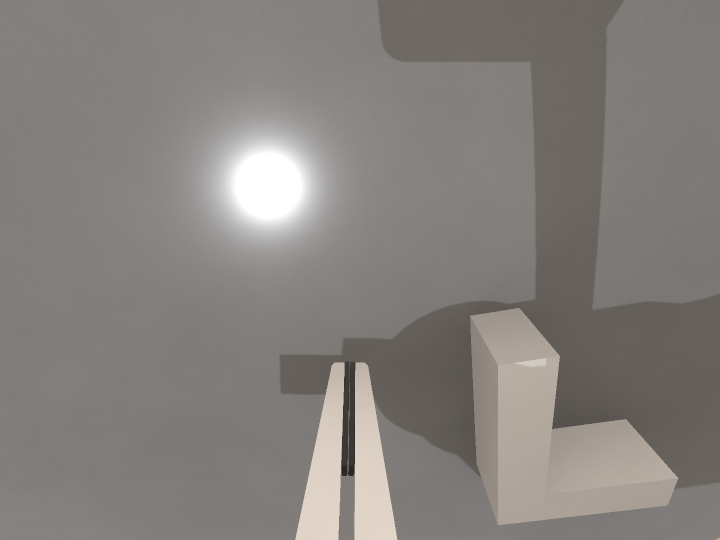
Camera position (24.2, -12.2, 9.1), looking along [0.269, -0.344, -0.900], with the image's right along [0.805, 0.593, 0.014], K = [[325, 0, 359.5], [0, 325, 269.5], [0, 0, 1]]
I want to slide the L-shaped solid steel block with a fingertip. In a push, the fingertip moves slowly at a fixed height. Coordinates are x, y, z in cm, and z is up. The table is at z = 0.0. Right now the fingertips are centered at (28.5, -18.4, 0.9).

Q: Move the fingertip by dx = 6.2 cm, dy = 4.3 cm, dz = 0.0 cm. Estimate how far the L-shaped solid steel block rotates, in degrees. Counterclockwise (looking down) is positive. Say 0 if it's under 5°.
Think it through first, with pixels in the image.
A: The push goes from (349, 367) to (574, 371).
In the image, it goes mostly right.
The center of mass is at (537, 440). Projected to the push's height, it's at (533, 433).
The push's line passes above the center of mass.
Pushing right, above the center of mass, turns it clockwise.
Answer: -39

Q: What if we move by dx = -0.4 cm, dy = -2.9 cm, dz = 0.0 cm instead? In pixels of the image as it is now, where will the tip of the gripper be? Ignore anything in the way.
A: (294, 413)

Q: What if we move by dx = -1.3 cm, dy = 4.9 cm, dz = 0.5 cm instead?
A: (419, 237)
